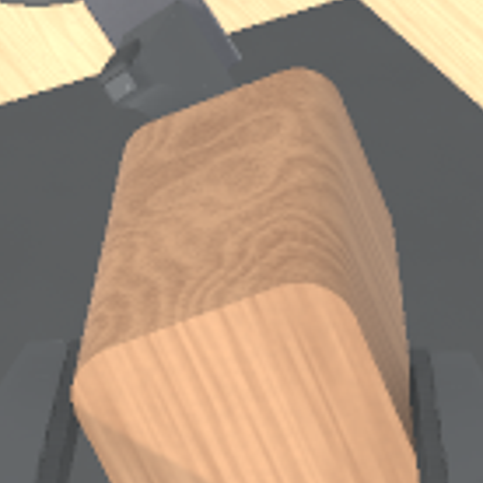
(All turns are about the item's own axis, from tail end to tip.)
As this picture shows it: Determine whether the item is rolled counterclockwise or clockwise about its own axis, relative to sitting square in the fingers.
counterclockwise
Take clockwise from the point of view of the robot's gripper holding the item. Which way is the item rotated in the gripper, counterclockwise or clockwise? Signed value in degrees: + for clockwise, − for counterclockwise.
-23
